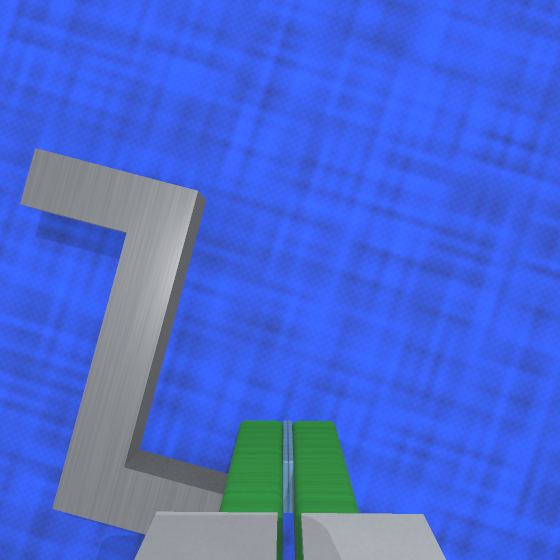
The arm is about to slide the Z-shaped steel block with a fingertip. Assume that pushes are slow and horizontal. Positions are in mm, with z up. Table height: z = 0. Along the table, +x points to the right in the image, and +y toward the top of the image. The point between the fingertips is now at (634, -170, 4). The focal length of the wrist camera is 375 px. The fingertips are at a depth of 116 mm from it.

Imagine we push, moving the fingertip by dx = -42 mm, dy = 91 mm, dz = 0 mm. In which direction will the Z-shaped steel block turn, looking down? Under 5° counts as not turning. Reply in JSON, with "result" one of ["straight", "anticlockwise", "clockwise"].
{"result": "anticlockwise"}

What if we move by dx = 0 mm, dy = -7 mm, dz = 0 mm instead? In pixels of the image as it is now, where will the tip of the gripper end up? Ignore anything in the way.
(287, 465)

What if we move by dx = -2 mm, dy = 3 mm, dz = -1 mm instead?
(281, 429)

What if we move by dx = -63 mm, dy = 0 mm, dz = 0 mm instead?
(85, 440)
